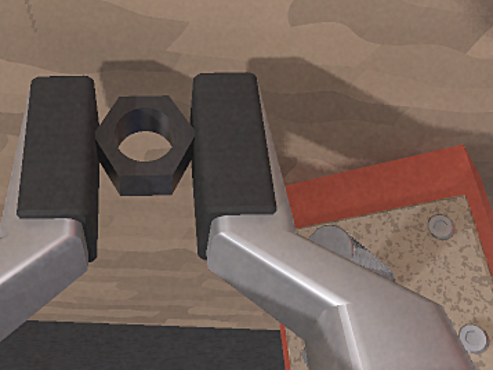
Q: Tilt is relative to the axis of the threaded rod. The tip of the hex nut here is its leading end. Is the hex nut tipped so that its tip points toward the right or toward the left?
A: Its tip points toward the left.

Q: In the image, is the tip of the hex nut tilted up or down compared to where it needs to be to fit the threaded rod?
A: down

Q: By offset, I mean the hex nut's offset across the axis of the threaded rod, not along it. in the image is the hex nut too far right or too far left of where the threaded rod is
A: too far left

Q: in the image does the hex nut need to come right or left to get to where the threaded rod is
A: right

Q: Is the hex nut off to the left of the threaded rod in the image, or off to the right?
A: It's off to the left.

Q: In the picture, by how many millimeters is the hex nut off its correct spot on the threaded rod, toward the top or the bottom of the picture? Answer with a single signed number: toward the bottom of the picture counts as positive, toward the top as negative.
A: -8.9 mm
